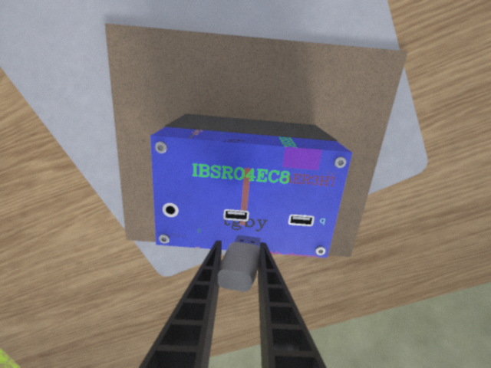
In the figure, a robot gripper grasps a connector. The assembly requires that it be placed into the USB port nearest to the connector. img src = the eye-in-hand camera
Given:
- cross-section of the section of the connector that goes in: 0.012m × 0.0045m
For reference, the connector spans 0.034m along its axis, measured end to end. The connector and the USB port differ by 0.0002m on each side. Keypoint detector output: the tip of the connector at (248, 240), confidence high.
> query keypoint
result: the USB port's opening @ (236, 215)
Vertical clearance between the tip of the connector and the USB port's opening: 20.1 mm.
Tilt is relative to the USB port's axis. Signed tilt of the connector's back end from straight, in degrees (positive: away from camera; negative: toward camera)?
-6°

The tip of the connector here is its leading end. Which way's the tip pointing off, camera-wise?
Away from the camera.

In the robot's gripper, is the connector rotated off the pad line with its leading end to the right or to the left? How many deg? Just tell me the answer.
10° right

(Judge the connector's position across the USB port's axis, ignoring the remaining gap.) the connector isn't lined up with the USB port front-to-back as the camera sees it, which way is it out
back, away from the camera

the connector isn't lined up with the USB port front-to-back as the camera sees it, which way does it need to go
forward, toward the camera

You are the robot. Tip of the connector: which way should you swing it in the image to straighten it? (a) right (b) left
b

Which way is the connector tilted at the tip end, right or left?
Right

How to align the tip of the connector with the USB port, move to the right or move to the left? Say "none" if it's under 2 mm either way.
left

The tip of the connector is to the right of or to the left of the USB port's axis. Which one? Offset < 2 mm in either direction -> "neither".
right
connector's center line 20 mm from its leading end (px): (241, 261)
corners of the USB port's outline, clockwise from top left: (225, 210), (247, 212), (246, 219), (225, 218)
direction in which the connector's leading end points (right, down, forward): [0.17, -0.25, 0.95]
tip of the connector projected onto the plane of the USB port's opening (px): (248, 220)
